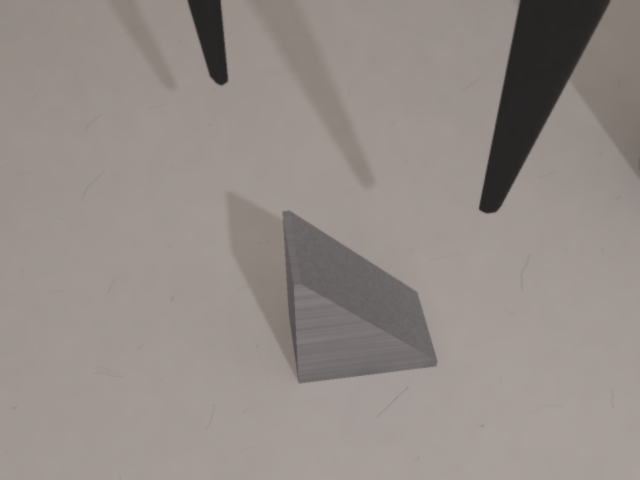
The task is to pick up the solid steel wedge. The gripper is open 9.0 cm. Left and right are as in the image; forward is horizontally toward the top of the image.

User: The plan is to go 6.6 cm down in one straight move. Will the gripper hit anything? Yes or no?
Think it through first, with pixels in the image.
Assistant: Path of the gripper's tip: (342, 139) to (339, 285)
Height above the table: 5.8 cm to -0.8 cm
After 5.9 cm, a finger hits the table at (451, 339).
Answer: Yes
